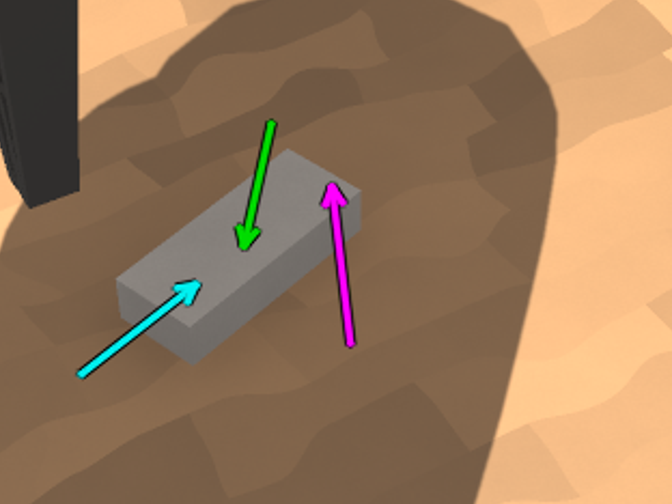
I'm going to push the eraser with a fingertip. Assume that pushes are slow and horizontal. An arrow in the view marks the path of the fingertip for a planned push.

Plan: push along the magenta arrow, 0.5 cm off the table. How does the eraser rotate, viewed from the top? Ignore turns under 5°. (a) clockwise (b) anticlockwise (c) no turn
b
